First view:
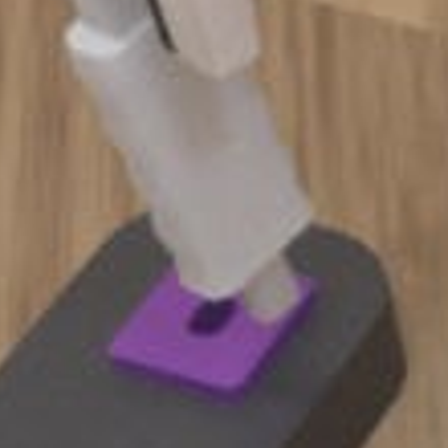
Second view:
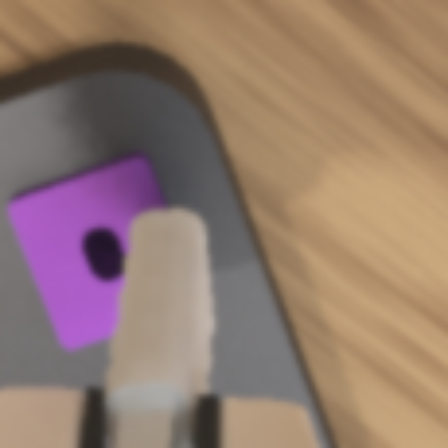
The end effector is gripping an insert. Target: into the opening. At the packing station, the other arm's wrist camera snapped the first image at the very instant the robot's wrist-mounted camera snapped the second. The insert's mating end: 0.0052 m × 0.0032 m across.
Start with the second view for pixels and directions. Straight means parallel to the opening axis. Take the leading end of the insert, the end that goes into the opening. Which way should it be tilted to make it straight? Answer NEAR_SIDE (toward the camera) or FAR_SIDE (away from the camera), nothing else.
FAR_SIDE

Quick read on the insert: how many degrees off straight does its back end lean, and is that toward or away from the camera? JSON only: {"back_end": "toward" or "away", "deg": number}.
{"back_end": "away", "deg": 7}

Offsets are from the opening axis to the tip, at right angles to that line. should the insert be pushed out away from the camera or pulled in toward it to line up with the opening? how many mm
pushed out away from the camera, 3.1 mm

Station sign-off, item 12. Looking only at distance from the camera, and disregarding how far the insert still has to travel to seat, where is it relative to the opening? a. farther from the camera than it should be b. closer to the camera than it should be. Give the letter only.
b

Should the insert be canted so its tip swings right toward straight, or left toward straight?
Left

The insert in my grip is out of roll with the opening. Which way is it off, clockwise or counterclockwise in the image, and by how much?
Clockwise, by 15°.
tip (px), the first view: (275, 303)
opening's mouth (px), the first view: (212, 316)
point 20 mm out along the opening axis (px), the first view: (160, 140)
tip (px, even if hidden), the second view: (176, 238)
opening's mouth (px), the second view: (104, 254)
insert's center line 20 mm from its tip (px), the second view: (163, 357)
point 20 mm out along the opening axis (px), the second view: (96, 345)
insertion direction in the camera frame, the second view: [-0.07, -0.17, 0.98]
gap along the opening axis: 3.5 mm
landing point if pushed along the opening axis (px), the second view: (176, 224)
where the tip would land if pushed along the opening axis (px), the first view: (283, 333)
